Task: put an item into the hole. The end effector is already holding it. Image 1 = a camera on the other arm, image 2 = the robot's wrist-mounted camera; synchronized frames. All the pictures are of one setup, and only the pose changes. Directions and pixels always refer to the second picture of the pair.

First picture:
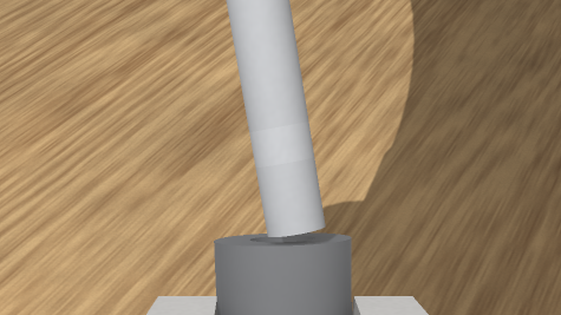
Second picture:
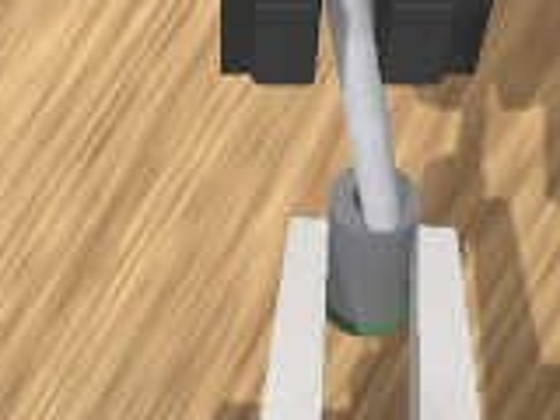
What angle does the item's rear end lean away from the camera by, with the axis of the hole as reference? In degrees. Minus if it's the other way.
-2
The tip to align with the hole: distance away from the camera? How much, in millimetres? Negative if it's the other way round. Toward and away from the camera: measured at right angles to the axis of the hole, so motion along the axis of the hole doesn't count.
4.2
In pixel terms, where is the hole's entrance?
(373, 198)
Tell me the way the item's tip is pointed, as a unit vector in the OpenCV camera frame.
[0.19, 0.67, 0.72]

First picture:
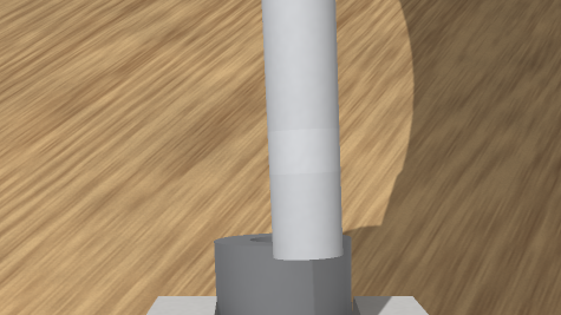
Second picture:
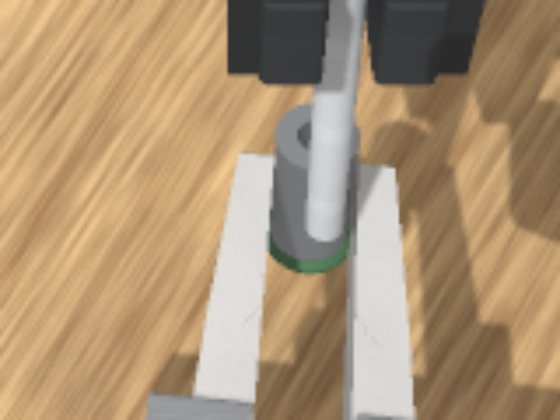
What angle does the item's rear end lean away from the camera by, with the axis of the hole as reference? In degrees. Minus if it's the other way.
0
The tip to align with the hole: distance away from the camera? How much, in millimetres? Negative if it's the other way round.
19.7
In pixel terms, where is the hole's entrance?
(317, 135)
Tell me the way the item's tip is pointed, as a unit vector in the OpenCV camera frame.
[0.02, 0.70, 0.71]

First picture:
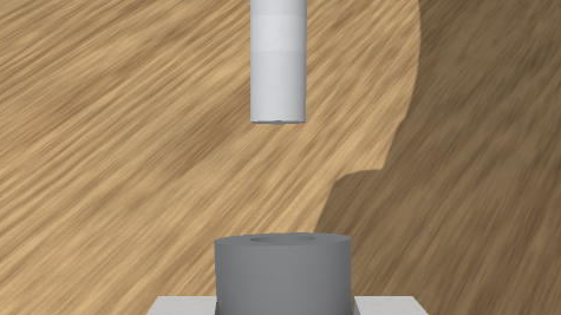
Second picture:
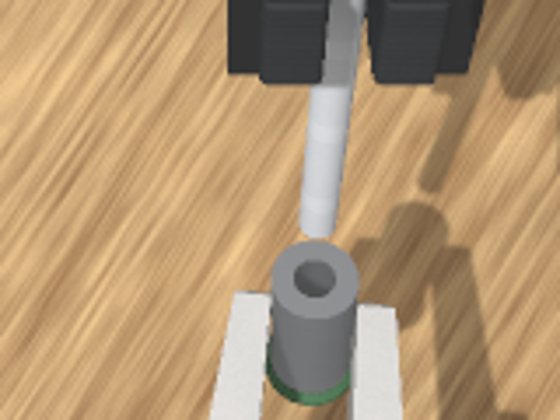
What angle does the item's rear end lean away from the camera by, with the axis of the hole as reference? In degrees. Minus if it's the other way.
1
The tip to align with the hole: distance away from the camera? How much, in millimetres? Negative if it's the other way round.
-3.4
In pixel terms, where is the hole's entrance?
(314, 278)
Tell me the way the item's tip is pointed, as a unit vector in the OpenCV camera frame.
[0.00, 0.70, 0.72]
